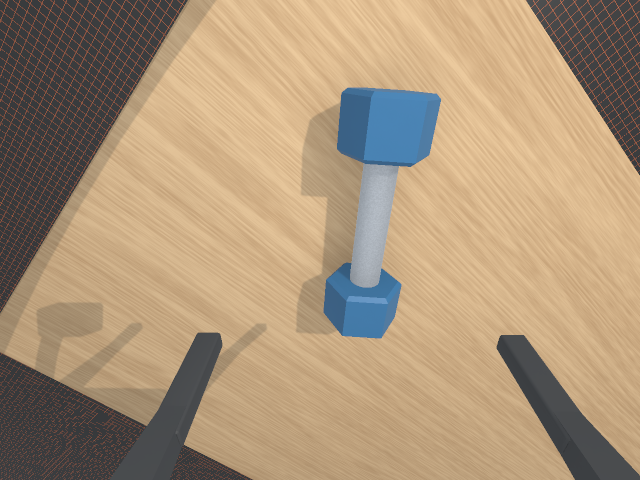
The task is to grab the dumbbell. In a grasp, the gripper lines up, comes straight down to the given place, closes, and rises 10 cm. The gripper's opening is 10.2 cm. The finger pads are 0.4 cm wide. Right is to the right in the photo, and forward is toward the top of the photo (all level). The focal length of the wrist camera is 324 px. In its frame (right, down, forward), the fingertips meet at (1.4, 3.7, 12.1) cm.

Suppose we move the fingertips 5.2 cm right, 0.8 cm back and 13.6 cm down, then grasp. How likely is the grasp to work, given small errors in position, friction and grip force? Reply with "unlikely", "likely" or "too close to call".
too close to call

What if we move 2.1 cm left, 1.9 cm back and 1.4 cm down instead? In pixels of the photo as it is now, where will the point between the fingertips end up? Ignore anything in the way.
(304, 348)

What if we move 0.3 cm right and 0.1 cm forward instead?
(367, 338)

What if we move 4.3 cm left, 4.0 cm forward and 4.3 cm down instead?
(256, 197)
